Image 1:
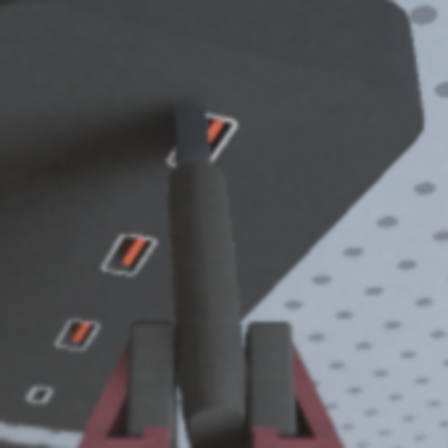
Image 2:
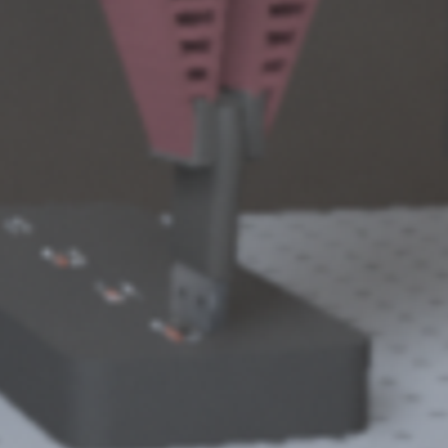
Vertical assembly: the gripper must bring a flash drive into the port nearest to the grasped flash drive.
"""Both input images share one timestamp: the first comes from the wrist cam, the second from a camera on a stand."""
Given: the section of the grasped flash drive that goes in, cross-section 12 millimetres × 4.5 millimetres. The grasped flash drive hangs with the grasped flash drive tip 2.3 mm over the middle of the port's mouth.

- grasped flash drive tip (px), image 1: (190, 138)
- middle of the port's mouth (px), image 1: (201, 143)
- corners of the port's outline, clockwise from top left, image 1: (199, 114), (234, 122), (202, 169), (169, 162)
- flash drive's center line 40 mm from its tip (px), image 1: (212, 381)
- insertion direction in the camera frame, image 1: [0.00, -0.91, 0.41]
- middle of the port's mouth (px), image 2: (177, 329)
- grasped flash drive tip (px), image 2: (197, 321)
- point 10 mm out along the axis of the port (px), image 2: (178, 280)
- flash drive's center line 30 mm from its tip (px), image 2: (208, 180)
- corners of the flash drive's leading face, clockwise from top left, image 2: (169, 313), (185, 309), (225, 329), (208, 334)
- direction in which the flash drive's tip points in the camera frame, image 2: [-0.07, 0.98, 0.20]
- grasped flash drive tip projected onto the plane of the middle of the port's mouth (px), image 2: (197, 333)
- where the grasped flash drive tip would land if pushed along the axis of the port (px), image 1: (190, 125)

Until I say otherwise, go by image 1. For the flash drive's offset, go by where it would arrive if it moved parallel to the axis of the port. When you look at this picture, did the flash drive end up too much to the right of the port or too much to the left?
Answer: left

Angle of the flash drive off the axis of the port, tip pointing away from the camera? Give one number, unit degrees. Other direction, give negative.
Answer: 9

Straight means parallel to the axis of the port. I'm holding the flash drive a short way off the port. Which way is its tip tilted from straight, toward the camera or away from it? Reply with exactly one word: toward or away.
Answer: away

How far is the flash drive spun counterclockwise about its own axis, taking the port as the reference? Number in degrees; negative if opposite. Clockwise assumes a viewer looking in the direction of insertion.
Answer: 21

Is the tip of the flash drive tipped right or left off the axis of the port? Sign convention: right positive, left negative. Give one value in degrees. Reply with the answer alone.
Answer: -4

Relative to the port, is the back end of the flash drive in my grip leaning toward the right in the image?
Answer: Yes

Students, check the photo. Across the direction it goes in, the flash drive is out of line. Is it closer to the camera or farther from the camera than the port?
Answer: Closer

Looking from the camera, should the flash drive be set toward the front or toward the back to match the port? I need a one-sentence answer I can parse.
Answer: It should be set toward the back.

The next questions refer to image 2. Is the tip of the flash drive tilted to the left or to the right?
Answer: The tip is tilted to the left.

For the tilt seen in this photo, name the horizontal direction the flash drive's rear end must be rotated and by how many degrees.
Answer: Left, 3°
